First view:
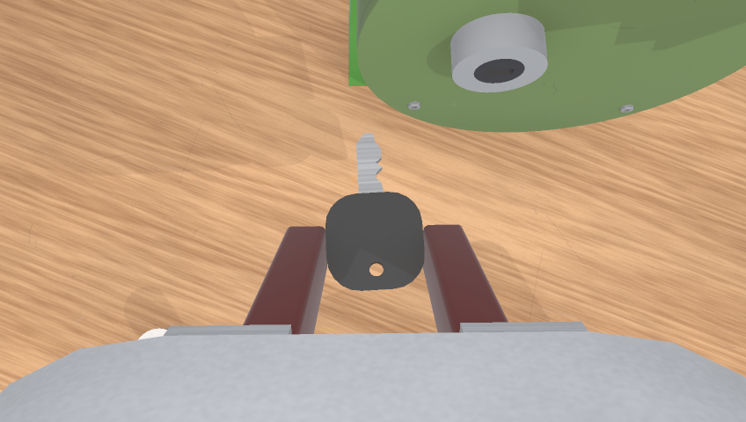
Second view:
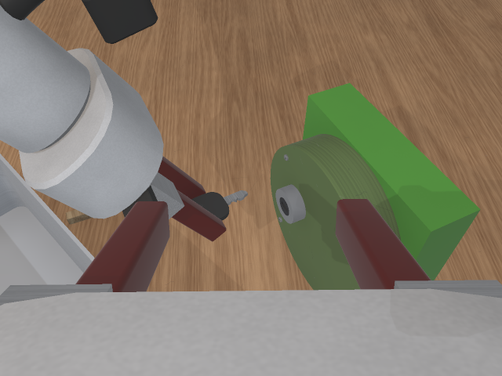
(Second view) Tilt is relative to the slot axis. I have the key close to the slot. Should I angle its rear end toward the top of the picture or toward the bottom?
Top
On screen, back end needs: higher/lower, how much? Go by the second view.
Higher, 2.2°
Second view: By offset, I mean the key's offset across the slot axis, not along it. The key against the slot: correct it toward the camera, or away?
toward the camera
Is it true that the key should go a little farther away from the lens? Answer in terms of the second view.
No
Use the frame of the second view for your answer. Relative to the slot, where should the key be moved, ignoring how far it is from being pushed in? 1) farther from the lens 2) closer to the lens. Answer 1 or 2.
2
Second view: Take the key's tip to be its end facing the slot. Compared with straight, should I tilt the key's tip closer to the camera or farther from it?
Closer to the camera.
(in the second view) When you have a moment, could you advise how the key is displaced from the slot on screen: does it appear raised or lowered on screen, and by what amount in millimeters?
Raised, 18.3 mm
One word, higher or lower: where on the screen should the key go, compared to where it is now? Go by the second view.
lower
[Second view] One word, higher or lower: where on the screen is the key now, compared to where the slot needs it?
higher
